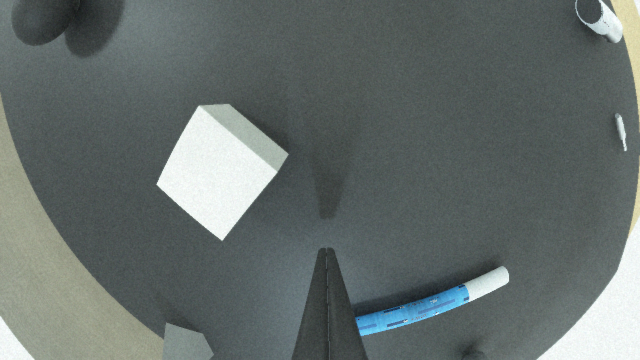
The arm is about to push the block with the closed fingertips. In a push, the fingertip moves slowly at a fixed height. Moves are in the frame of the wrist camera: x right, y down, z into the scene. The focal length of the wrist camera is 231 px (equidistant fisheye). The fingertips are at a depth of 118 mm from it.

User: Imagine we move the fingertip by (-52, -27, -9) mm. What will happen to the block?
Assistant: It slides, and turns clockwise by about 25° (seen from above).

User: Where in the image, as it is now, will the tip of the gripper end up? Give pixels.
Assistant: (223, 200)

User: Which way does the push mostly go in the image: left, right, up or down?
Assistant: left

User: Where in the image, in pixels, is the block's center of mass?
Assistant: (222, 168)
